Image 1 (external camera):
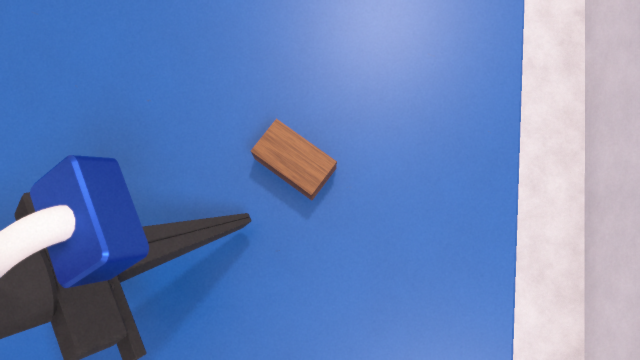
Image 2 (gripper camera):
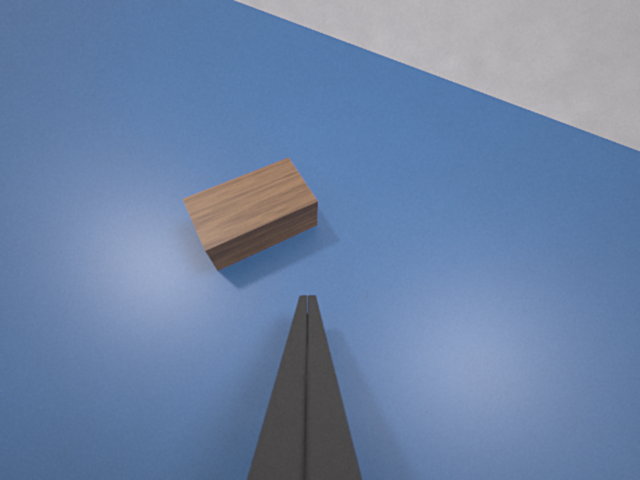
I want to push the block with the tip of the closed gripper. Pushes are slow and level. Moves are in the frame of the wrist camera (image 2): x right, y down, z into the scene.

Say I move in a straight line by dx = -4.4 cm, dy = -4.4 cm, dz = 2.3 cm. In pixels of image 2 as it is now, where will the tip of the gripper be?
[216, 203]

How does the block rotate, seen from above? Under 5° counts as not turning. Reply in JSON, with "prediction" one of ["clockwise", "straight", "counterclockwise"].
{"prediction": "clockwise"}

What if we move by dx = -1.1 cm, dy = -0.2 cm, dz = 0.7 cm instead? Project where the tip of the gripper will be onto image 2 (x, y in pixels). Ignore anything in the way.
[282, 297]

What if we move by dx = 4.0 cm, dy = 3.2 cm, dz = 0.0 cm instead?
[408, 386]

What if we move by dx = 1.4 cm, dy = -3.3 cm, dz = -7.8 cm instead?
[376, 201]
